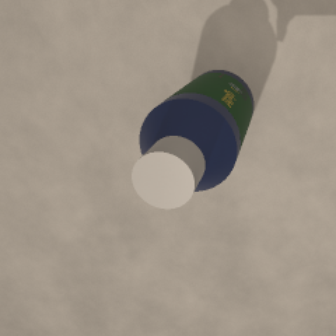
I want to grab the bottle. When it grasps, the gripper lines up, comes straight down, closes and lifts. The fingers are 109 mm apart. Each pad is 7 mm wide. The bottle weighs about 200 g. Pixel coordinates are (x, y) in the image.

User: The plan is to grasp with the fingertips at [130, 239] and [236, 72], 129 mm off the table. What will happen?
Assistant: It's held firmly, and lifts cleanly.
